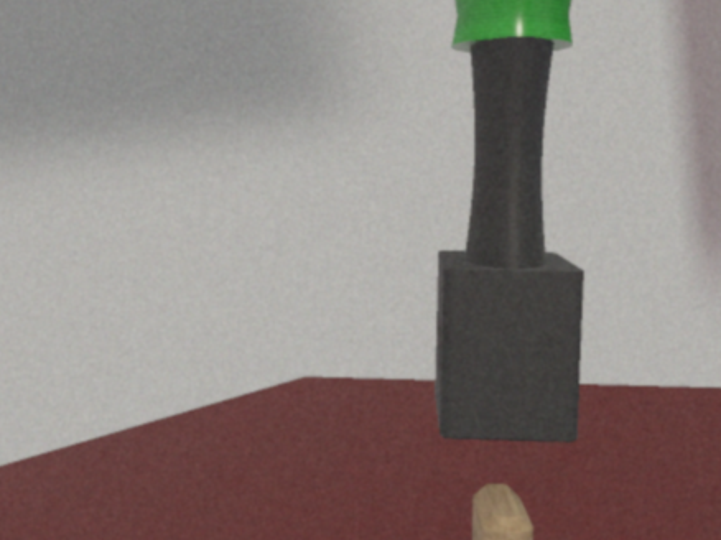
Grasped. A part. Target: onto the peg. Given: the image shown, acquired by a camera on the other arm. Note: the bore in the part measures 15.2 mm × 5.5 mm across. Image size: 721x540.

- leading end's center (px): x=499, y=415
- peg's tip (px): x=501, y=499
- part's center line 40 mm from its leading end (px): x=511, y=44
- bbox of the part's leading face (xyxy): [434, 392, 578, 443]
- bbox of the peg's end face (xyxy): [485, 483, 519, 517]
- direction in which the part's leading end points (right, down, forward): [-0.01, 0.99, 0.14]
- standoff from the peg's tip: 6.2 mm
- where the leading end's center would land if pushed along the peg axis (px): x=498, y=469
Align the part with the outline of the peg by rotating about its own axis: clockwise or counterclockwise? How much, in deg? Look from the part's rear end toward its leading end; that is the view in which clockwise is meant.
counterclockwise, 1 degree
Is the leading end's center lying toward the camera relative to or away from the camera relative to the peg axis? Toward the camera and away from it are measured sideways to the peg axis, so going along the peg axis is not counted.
away
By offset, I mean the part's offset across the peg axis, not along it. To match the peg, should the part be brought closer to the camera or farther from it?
Closer
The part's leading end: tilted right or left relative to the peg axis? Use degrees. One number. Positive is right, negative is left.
-1
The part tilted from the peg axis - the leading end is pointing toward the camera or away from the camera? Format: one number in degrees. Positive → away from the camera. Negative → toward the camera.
1
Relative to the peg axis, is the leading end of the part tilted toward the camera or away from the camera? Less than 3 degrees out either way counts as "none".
none
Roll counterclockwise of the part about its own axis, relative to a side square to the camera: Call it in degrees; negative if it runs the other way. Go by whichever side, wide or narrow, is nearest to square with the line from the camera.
5
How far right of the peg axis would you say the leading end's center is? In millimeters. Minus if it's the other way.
-0.4
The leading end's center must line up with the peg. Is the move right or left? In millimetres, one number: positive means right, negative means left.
0.4
